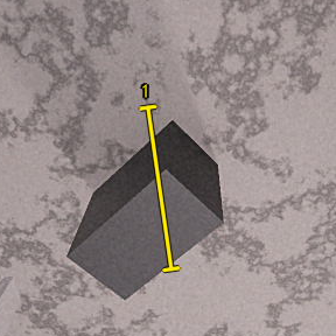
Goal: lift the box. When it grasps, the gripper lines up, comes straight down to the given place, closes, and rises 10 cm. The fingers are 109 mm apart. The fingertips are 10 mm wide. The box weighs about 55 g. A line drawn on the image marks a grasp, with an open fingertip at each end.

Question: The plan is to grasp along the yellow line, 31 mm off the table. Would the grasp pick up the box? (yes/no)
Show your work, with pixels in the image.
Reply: Open fingertips: (148, 107) and (171, 269)
Way in: clear.
The fingers overlap it by 40 mm from their tips.
Width at the pads: 64 mm
Once gripped, the pads press on it about 15° from head-on.
Weight: about 55 g
Center of mass: (149, 205), 8 mm horizontally from the middle of where it's gripped
The pads can hold that.
Answer: yes
